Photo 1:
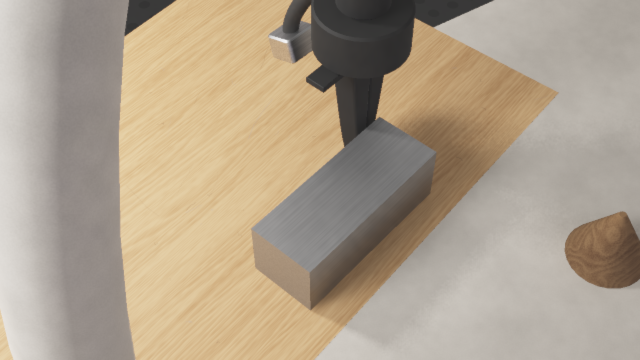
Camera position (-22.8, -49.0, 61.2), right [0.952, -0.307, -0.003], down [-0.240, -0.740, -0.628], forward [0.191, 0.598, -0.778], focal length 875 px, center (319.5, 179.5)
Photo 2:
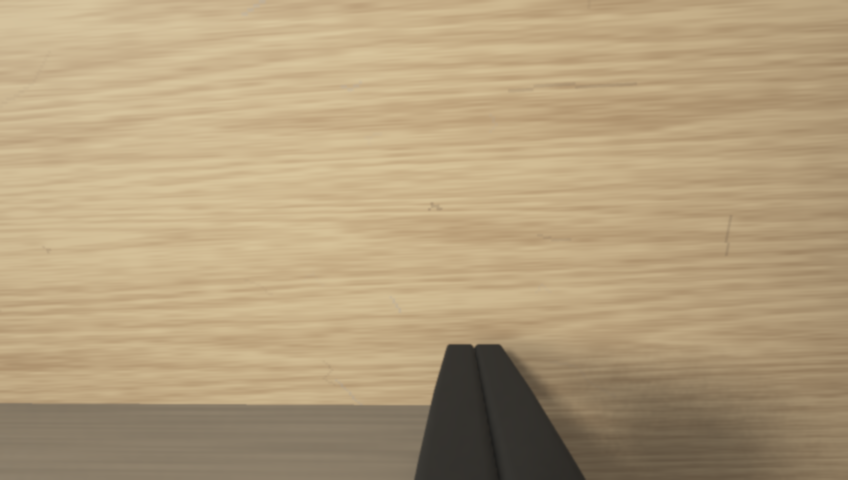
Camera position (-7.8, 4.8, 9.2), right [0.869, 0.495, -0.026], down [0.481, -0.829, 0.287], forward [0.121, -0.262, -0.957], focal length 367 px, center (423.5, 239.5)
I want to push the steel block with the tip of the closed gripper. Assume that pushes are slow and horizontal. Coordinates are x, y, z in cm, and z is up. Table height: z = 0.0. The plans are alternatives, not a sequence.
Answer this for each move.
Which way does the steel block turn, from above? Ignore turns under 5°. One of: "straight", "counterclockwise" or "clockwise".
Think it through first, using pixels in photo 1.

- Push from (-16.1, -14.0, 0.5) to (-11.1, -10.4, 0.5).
Center of mass: (346, 209)
Path: (267, 313) to (314, 261)
The line of the push goes through the center of mass.
That leaves almost no lever to turn it.
Answer: straight

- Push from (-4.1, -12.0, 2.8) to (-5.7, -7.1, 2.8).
Center of mass: (346, 209)
Path: (401, 238) to (363, 198)
Looking along the push, its line passes 1.9 cm right of the center of mass.
Pushing on the right turns it counterclockwise.
Answer: counterclockwise

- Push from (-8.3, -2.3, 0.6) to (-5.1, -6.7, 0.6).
Center of mass: (346, 209)
Path: (316, 180) to (366, 209)
Looking along the push, its line passes 2.5 cm left of the center of mass.
Pushing on the left turns it clockwise.
Answer: clockwise
